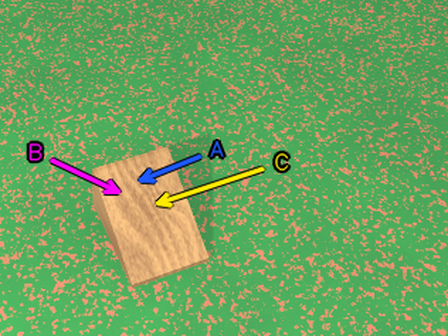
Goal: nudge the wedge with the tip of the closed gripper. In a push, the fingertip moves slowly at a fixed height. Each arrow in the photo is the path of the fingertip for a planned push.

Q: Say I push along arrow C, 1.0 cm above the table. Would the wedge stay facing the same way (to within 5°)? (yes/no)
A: yes
